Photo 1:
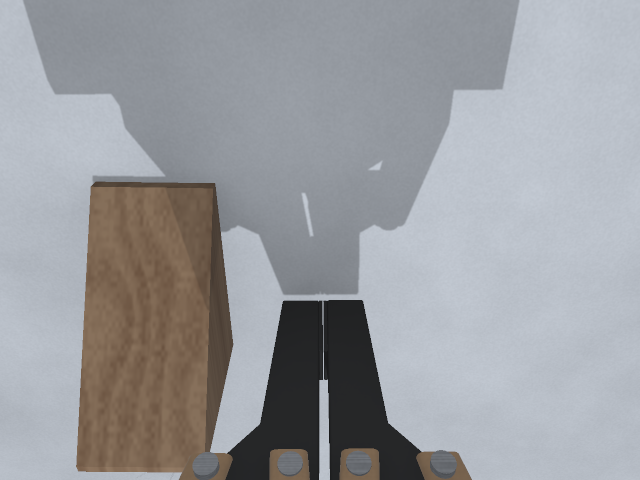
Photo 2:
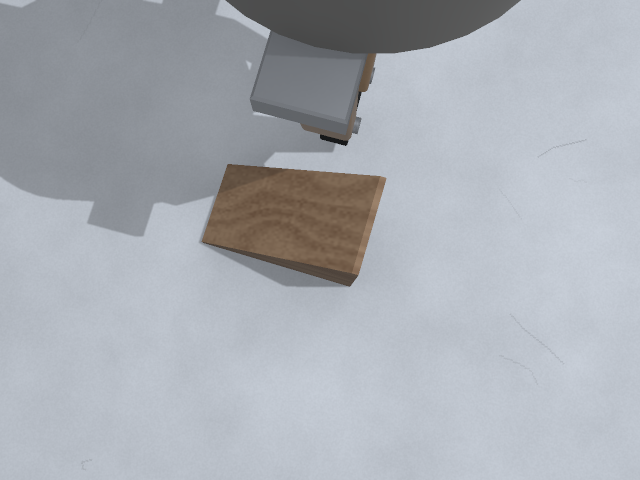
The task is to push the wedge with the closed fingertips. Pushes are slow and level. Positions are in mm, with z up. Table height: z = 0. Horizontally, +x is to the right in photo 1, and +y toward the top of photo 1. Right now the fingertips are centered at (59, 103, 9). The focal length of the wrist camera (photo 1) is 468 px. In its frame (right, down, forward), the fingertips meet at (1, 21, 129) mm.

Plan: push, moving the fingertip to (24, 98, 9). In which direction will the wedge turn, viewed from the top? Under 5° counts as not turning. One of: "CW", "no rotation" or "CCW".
CW

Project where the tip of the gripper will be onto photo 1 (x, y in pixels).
(199, 327)

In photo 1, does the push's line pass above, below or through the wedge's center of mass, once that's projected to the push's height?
Below it
